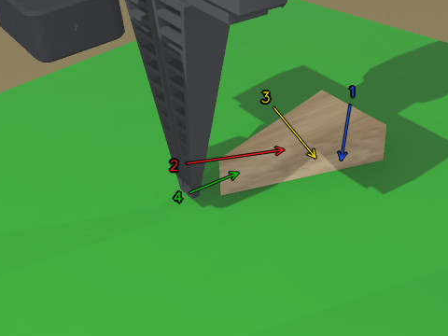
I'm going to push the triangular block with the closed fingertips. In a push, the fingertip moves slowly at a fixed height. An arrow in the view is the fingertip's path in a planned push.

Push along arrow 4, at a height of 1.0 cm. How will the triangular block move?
It slides along with almost no turn.
